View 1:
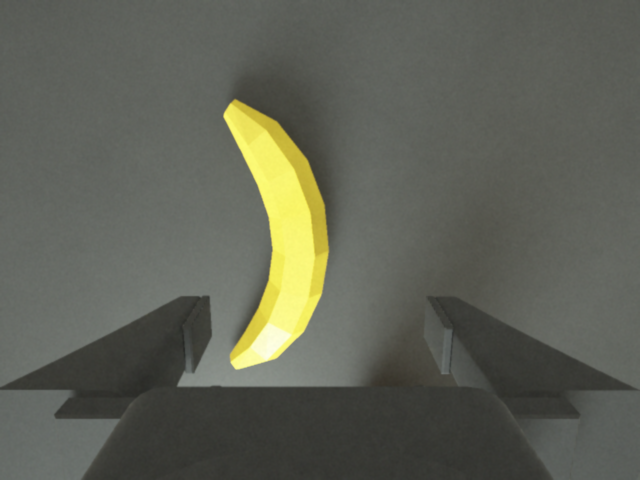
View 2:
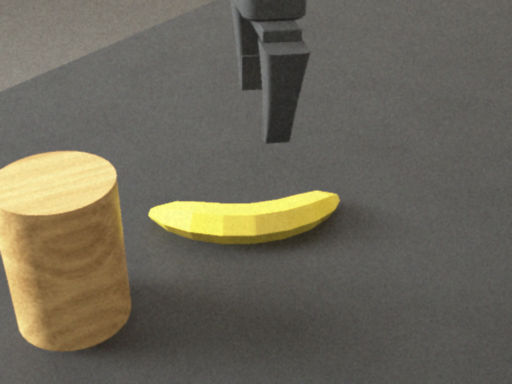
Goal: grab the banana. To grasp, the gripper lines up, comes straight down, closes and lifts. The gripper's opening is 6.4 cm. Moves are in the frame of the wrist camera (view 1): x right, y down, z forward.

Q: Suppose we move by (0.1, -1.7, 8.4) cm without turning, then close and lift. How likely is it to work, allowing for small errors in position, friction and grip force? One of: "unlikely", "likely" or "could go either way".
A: could go either way

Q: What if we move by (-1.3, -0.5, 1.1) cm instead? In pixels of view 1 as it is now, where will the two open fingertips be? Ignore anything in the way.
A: (178, 293) and (376, 293)

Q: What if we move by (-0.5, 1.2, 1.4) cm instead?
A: (205, 345) and (399, 345)
